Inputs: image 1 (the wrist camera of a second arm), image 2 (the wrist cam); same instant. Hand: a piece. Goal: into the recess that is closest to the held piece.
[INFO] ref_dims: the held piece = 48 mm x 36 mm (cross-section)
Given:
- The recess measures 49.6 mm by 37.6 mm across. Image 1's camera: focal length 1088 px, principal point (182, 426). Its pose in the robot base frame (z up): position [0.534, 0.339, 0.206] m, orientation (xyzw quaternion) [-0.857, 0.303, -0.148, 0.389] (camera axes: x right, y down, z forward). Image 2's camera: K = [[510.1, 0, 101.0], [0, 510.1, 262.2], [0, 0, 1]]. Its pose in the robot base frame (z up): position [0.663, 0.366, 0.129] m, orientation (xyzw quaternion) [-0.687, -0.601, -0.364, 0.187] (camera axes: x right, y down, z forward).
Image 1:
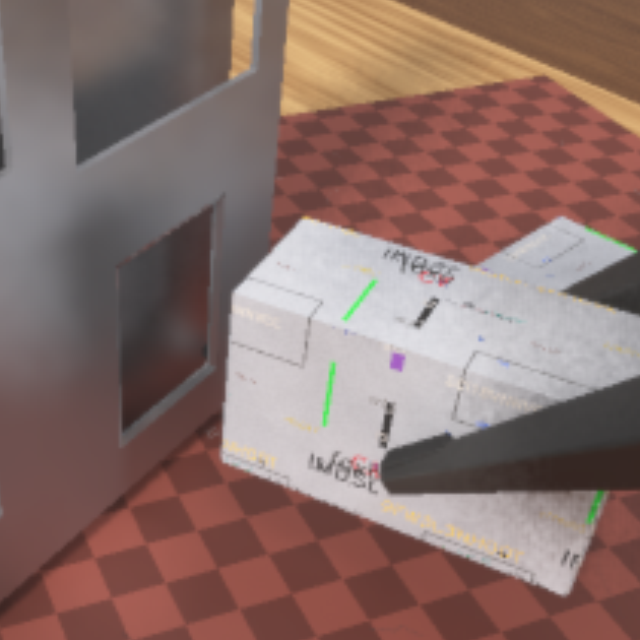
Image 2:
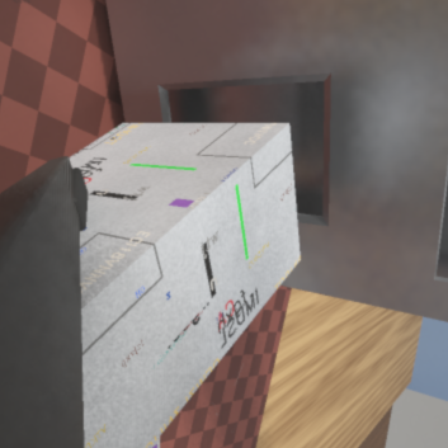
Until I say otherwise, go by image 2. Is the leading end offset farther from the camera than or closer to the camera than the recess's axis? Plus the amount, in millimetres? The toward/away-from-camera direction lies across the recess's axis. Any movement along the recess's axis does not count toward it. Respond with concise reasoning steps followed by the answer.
Image 2: leading end at (209, 186), recess at (238, 151)
Image 1: leading end at (260, 340), recess at (171, 322)
Let g be the gap along the axis, d the offset away from image 2's camera, and s the offset downward in image 2
s ≈ 4.0 mm
In image 2 it looks 10.9 mm out along the axis: 0.55 g + 0.83 d - 0.02 s = 10.9
In image 1 it looks 20.5 mm out along the axis: 0.87 g + 0.46 d + 0.15 s = 20.5
Solving: g = 24.4 mm, d = -3.0 mm
Answer: 3.0 mm closer
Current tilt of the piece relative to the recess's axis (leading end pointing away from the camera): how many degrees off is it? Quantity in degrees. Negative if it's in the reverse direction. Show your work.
Leading end at (209, 186)
30 mm back along its center line: (141, 245)
If it were straight, that would be at (139, 231)
The difference has a component of 6.6 px farther from the camera
At about 2.92 px/mm, that's 6.6 / 2.92 = 2.3 mm
Its tail end leans asin(2.3 / 30) = 4° that way, so its leading end points closer to the camera
Answer: -4
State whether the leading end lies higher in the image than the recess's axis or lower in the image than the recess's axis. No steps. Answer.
lower
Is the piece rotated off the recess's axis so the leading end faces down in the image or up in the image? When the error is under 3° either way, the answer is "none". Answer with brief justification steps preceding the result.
Leading end at (209, 186)
30 mm back along its center line: (141, 245)
If it were straight, that would be at (139, 231)
The difference has a component of 13.7 px down in the image
At about 4.29 px/mm, that's 13.7 / 4.29 = 3.2 mm
Its tail end leans asin(3.2 / 30) = 6° that way, so its leading end points up in the image
Answer: up
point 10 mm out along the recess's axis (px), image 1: (204, 337)
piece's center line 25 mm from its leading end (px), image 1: (359, 374)
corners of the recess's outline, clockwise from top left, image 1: (121, 269), (219, 203), (212, 366), (125, 438)
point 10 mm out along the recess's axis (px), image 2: (221, 161)
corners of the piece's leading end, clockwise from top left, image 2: (127, 124), (287, 125), (298, 254), (154, 229)
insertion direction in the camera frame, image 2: [0.66, -0.44, 0.61]
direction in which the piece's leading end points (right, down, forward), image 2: [0.64, -0.54, 0.54]
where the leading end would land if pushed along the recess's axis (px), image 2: (253, 158)
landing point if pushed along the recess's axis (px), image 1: (176, 303)
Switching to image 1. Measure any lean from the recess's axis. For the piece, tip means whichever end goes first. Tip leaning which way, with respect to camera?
Toward the camera.
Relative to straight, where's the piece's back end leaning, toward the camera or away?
It's leaning away from the camera.
